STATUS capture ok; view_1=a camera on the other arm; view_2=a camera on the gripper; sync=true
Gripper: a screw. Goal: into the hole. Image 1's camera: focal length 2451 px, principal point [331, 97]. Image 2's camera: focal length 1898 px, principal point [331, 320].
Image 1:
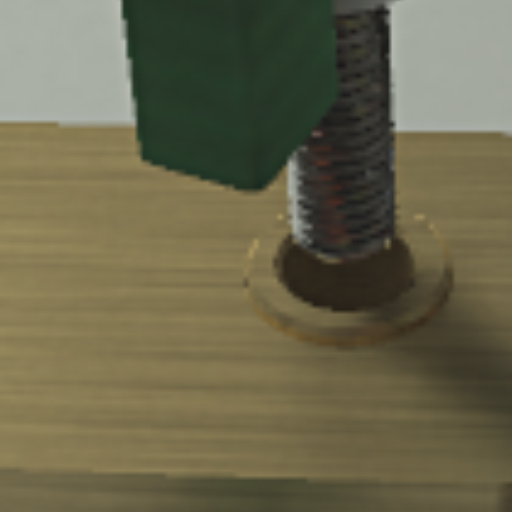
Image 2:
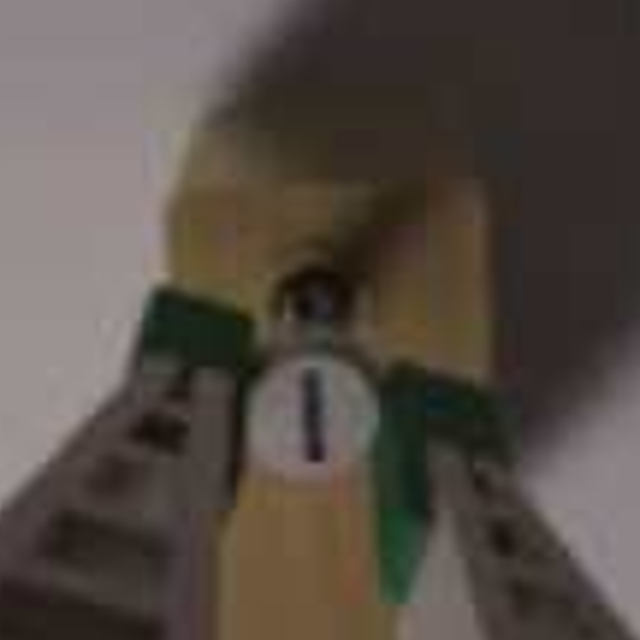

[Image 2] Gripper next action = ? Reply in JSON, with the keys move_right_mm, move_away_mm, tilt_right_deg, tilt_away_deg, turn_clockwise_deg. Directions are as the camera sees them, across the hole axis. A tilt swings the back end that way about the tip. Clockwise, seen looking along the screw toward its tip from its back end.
{"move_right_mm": 0.2, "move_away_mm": -0.2, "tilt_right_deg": -1, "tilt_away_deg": 0, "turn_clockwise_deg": 0}

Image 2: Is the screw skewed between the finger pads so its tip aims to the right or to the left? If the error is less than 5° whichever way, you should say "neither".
neither
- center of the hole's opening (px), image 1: [348, 261]
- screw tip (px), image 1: [344, 228]
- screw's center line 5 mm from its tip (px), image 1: [340, 160]
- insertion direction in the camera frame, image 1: [0.04, 0.79, 0.61]
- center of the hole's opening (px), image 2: [315, 306]
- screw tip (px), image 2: [312, 315]
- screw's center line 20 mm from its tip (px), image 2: [312, 394]
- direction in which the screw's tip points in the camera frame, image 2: [-0.01, -0.32, 0.95]
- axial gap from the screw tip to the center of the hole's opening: 2.2 mm
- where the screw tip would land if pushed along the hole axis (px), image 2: [312, 308]
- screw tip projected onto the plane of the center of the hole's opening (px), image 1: [345, 258]
